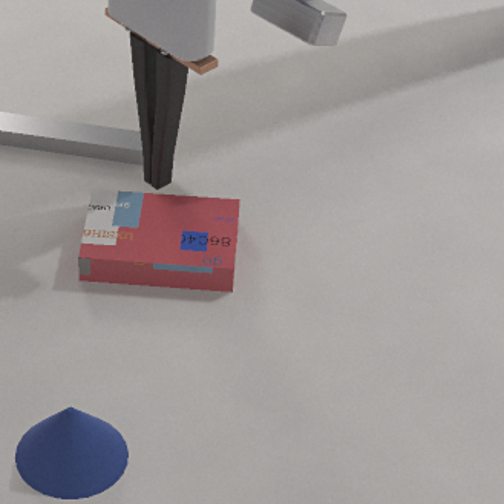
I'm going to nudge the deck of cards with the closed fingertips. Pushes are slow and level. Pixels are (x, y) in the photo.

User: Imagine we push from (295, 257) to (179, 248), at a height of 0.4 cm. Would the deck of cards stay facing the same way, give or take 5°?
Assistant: Yes

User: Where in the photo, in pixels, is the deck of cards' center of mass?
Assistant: (160, 239)

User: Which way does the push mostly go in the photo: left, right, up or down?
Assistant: left
